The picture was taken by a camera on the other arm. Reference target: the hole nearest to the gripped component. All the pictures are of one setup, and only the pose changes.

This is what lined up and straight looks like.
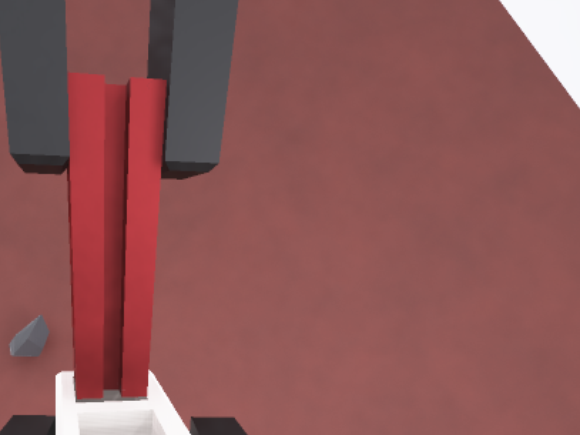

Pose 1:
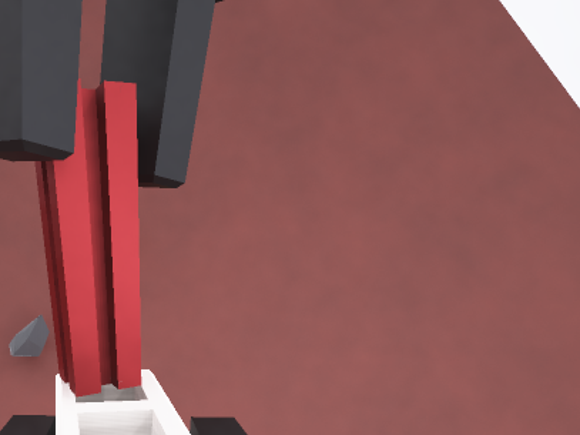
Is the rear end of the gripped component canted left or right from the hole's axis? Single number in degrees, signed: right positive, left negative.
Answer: -4
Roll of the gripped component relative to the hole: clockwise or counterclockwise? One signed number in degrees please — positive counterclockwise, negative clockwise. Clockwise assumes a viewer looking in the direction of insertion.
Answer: 13
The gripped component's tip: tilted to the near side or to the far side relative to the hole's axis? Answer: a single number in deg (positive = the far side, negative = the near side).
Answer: -2
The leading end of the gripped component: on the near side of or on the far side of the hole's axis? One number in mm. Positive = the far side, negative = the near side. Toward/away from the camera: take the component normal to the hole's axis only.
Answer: 2.5
